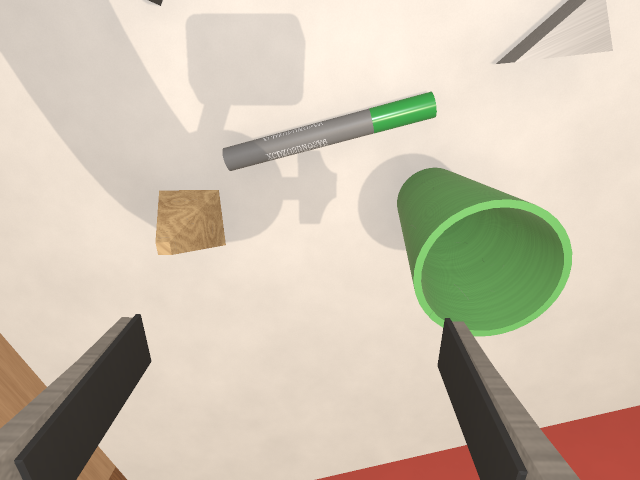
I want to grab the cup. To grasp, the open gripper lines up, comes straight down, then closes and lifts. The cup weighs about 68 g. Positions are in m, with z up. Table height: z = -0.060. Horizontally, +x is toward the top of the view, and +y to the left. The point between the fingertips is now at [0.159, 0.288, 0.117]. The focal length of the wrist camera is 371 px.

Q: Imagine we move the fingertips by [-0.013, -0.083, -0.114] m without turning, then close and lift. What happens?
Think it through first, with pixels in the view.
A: Open fingertips: [384, 231] and [529, 232]
Their height above the table: 0.063 m
Way in: clear.
The fingers overlap it by 0.047 m from their tips.
Width at the pads: 0.068 m
Once gripped, the pads press on it about 5° from head-on.
Weight: about 68 g
Center of mass: [453, 228], 0.001 m horizontally from the middle of where it's gripped
The pads can hold that.
Answer: It's held firmly, and lifts cleanly.
